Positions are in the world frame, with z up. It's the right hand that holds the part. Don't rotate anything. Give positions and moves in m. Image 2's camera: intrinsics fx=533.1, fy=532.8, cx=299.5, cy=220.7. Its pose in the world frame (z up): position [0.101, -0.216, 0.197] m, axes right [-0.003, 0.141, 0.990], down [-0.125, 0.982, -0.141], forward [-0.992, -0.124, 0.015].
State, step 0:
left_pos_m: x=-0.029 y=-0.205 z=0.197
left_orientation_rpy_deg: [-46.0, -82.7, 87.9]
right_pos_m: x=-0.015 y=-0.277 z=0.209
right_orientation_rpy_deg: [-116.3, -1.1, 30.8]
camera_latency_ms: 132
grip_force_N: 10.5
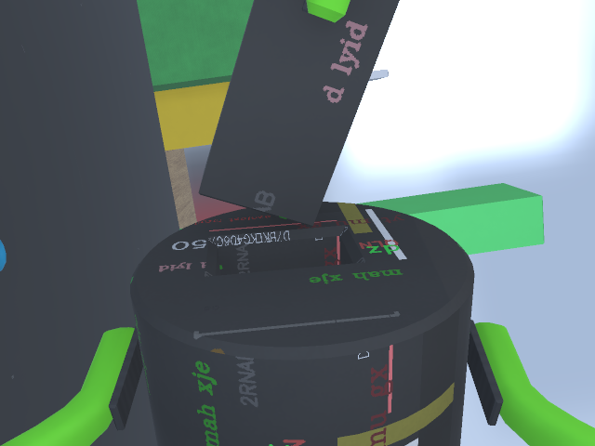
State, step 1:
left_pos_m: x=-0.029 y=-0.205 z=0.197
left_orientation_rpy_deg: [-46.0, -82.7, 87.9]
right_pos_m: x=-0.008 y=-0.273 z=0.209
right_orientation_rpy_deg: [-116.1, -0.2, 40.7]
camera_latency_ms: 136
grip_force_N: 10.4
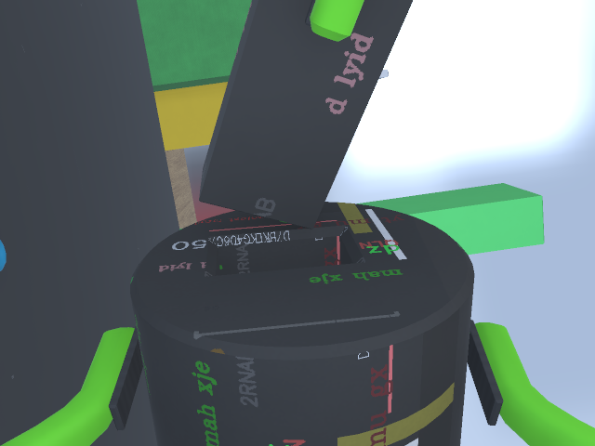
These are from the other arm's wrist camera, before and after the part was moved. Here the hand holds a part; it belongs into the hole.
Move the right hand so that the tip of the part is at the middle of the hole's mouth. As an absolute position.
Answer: x=0.003 y=-0.258 z=0.214
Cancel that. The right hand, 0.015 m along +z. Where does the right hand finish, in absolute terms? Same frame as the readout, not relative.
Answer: x=-0.008 y=-0.273 z=0.224
